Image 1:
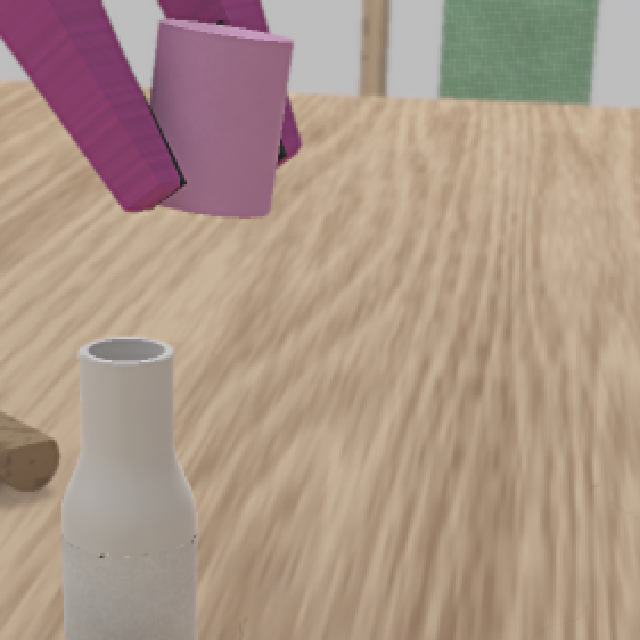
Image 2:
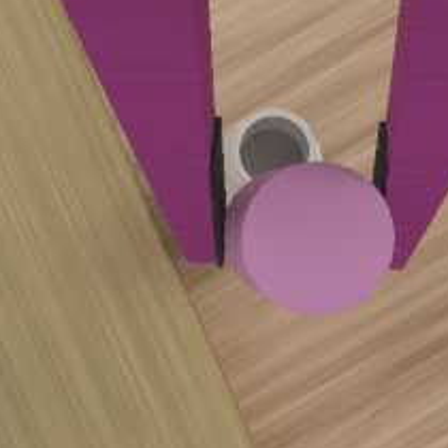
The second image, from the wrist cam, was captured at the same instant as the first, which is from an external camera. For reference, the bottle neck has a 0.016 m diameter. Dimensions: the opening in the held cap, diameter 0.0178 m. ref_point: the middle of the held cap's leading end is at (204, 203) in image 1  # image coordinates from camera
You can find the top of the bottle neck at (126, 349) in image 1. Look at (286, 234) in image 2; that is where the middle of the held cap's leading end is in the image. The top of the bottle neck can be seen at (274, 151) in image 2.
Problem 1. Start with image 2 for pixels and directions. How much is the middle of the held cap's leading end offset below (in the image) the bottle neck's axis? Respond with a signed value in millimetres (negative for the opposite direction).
16.6

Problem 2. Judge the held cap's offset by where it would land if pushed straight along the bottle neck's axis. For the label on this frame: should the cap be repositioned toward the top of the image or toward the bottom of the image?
Top

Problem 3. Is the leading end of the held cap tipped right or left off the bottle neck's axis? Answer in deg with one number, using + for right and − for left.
-6

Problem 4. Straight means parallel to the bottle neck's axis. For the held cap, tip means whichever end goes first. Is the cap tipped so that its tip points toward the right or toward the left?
Its tip points toward the left.

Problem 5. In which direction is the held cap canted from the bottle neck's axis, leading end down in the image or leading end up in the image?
up
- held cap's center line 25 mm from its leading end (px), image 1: (225, 39)
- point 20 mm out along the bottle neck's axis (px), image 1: (124, 231)
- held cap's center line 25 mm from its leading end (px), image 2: (317, 238)
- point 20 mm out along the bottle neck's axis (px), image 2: (279, 136)
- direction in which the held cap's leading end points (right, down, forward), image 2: [-0.16, -0.04, 0.99]
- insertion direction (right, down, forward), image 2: [-0.05, 0.02, 1.00]
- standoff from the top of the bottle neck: 26.9 mm
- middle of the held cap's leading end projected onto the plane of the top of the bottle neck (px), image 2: (279, 240)
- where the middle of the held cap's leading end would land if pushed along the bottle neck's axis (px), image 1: (203, 368)
